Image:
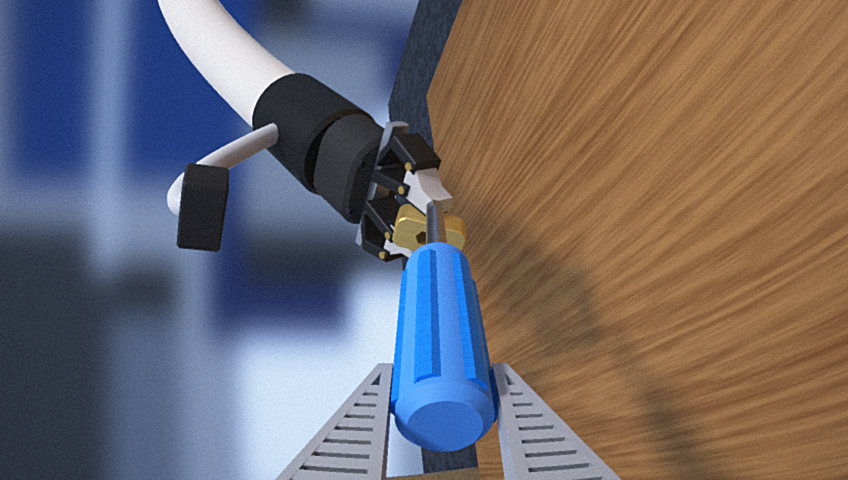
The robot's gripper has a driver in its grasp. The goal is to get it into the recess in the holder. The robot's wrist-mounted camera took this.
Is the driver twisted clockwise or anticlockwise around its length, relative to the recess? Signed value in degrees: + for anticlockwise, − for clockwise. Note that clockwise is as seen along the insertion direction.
0
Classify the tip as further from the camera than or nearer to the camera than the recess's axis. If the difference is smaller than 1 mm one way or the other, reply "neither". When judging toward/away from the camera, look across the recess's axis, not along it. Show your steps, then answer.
Tip at (434, 206), recess at (424, 238)
Gap along the axis ≈ 11.0 mm
Pushed straight in, it lands at (435, 196)
Its miss has a component of 42.4 px nearer to the camera
Scale that way ≈ 1.63 px/mm
Offset = 42.4 / 1.63 = 26.0 mm
Answer: Nearer
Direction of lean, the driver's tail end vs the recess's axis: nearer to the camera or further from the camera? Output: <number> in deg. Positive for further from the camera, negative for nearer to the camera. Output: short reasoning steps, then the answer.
Tip at (434, 206)
50 mm back along its center line: (436, 250)
If it were straight, that would be at (431, 266)
The difference has a component of 14.9 px nearer to the camera
At about 2.03 px/mm, that's 14.9 / 2.03 = 7.3 mm
Its tail end leans asin(7.3 / 50) = 8° that way, so its tip points further from the camera
Answer: -8
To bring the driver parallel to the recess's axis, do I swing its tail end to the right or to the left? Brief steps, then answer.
Tip at (434, 206)
50 mm back along its center line: (436, 250)
If it were straight, that would be at (431, 266)
The difference has a component of 3.8 px to the right
At about 2.48 px/mm, that's 3.8 / 2.48 = 1.5 mm
Its tail end leans asin(1.5 / 50) = 2° that way, so its tip points to the left
Answer: Left
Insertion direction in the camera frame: [0.04, -0.54, 0.84]
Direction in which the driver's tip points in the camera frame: [0.00, -0.41, 0.91]
